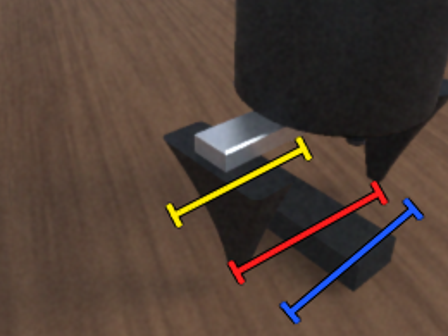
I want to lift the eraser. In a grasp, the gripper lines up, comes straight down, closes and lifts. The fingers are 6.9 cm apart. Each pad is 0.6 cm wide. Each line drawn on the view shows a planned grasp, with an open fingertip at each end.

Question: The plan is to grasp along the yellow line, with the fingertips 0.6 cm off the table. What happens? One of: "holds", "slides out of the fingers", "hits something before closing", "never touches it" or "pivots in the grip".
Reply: never touches it
